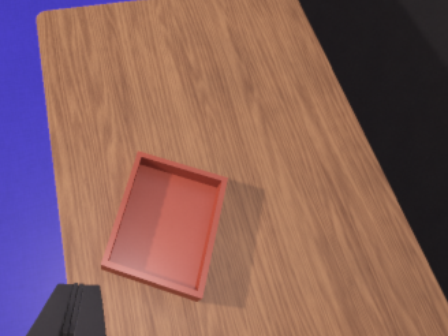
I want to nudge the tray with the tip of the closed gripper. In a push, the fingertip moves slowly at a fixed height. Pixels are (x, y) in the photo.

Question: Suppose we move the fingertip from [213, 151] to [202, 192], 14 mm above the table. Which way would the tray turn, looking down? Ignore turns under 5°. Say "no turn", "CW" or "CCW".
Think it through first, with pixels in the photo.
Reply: In the photo, it goes mostly down.
The center of mass is at [165, 223].
The push's line passes right of the center of mass.
Pushing down, right of the center of mass, turns it clockwise.
Answer: CW
